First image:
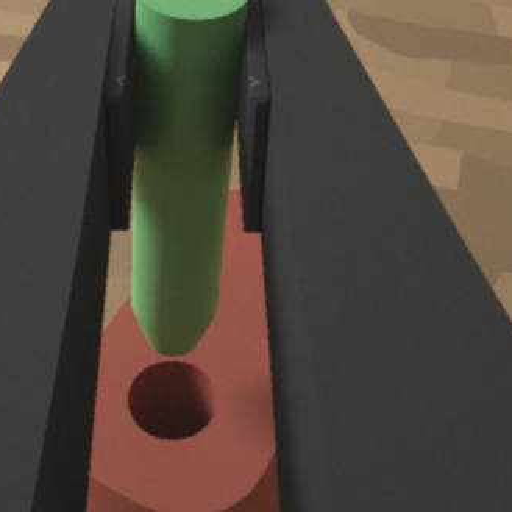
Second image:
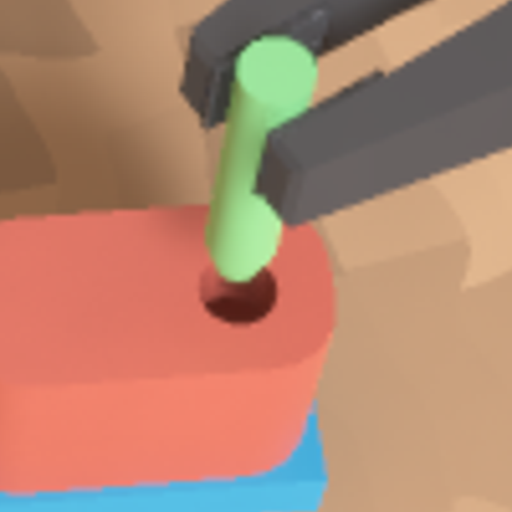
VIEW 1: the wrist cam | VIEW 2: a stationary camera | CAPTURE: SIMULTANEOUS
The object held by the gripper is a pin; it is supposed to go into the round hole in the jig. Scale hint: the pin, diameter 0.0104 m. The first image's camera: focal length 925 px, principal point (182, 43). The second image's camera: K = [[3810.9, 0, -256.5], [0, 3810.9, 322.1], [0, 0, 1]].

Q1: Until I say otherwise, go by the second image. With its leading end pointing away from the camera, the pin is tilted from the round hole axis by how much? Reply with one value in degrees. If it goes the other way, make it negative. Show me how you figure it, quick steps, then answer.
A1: Leading end at (236, 260)
50 mm back along its center line: (276, 72)
If it were straight, that would be at (279, 79)
The difference has a component of 6.4 px away from the camera
At about 6.49 px/mm, that's 6.4 / 6.49 = 1.0 mm
Its tail end leans asin(1.0 / 50) = 1° that way, so its leading end points toward the camera
So: -1
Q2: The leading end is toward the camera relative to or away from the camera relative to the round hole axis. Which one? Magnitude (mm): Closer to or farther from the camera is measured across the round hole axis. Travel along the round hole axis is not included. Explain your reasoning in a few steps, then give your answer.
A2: The second image: leading end at (236, 260), round hole at (237, 289)
The first image: leading end at (173, 334), round hole at (172, 398)
Let g be the gap along the axis, d the offset away from the second image's camera, and s the offset to the right in the second image
s ≈ -1.1 mm
In the second image it looks 4.0 mm out along the axis: 0.48 g + 0.88 d = 4.0
In the first image it looks 7.5 mm out along the axis: 0.56 g - 0.61 d - 0.56 s = 7.5
Solving: g = 10.8 mm, d = -1.4 mm
So: Toward, 1.4 mm
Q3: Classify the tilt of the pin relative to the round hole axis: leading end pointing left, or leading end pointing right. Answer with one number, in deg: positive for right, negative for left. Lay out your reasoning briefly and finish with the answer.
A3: Leading end at (236, 260)
50 mm back along its center line: (276, 72)
If it were straight, that would be at (279, 79)
The difference has a component of 4.1 px left
At about 7.68 px/mm, that's 4.1 / 7.68 = 0.5 mm
Its tail end leans asin(0.5 / 50) = 1° that way, so its leading end points right
So: 1
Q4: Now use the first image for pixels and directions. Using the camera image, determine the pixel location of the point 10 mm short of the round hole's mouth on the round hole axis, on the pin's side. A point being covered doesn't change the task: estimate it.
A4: (173, 349)
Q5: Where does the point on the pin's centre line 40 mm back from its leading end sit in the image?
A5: (187, 78)
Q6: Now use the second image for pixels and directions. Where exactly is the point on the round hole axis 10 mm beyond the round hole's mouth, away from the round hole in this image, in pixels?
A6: (245, 256)
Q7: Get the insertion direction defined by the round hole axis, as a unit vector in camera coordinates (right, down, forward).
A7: [0.00, 0.46, 0.89]
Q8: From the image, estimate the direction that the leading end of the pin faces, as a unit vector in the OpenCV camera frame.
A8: [0.01, 0.48, 0.88]
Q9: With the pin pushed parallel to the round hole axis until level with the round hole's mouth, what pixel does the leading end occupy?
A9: (228, 295)
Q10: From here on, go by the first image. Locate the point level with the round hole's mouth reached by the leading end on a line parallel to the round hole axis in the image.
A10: (172, 386)
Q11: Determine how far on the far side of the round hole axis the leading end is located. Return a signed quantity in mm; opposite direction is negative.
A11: 1.8
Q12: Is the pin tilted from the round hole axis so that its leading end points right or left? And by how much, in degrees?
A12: Left, 1°
